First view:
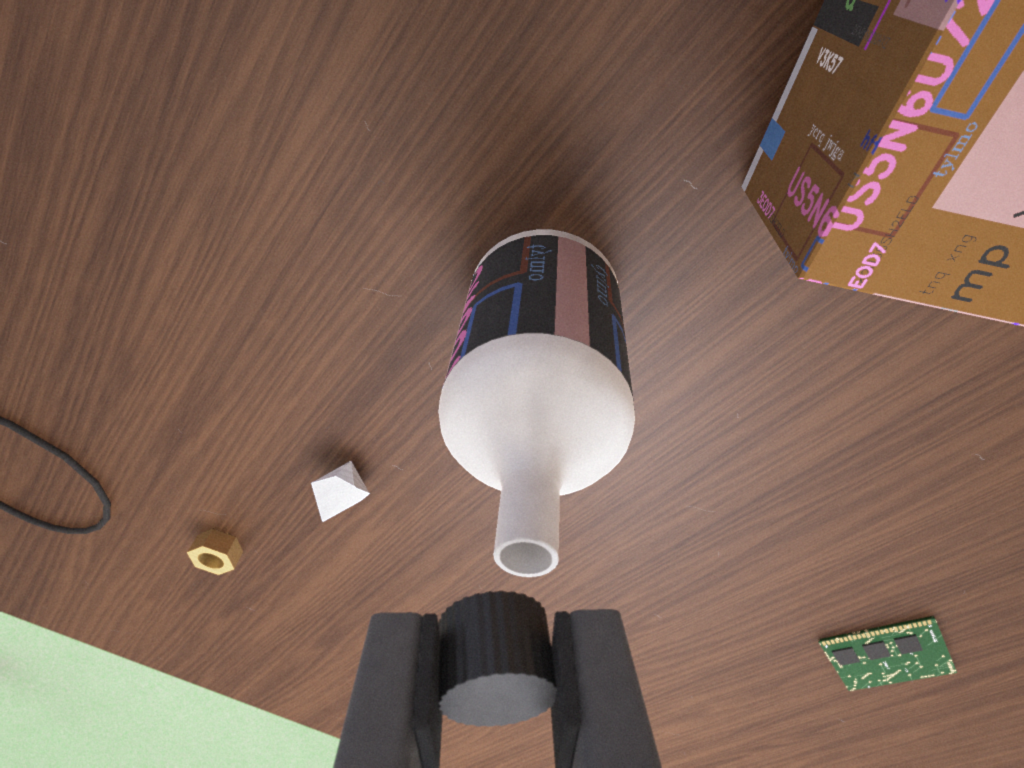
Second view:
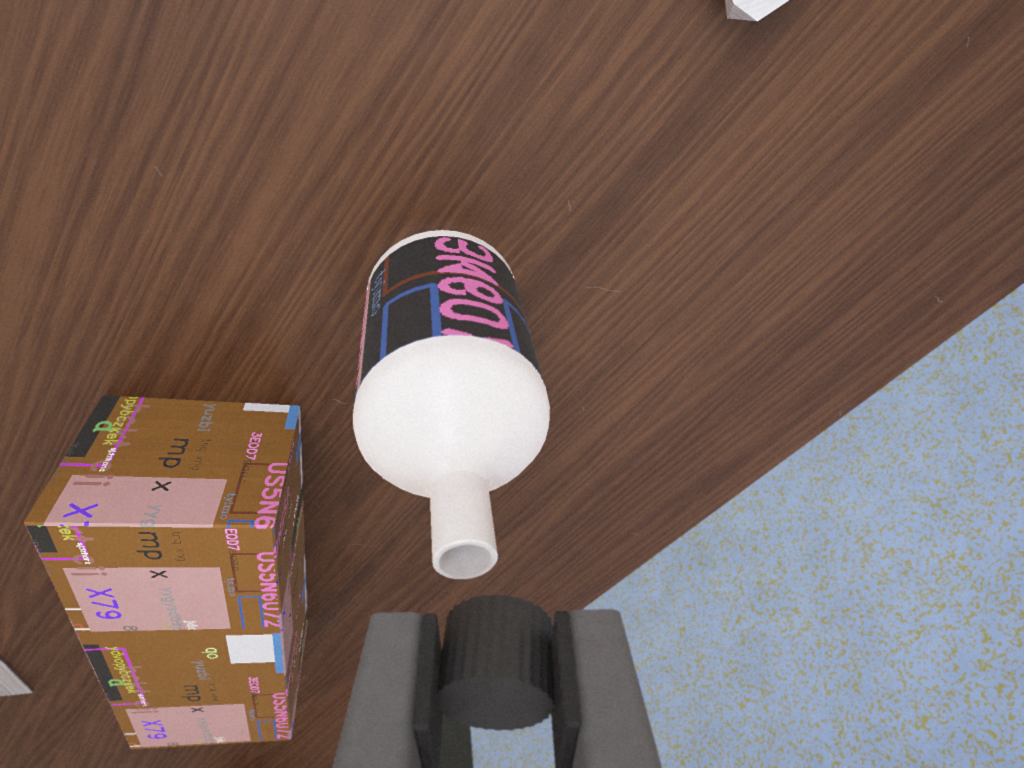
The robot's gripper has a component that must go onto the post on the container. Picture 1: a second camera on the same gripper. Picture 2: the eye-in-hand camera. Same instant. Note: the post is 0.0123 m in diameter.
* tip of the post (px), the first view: (525, 558)
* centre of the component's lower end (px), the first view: (492, 620)
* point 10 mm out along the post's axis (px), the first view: (522, 607)
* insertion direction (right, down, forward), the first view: [0.09, -0.62, 0.78]
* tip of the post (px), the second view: (465, 561)
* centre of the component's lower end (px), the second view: (499, 624)
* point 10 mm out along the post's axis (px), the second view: (469, 609)
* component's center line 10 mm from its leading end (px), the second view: (495, 683)
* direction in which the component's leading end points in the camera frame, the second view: [0.05, -0.61, 0.79]
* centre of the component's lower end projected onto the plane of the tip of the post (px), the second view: (491, 559)
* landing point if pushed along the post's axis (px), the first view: (499, 555)

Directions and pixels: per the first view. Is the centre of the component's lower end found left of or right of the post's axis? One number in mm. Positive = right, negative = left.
-4.9

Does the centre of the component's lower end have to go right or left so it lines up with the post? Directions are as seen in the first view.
right

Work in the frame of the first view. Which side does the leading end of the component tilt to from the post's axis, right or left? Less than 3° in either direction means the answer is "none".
left

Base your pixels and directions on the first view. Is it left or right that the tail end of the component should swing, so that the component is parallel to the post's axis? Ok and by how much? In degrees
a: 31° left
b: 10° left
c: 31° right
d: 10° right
b
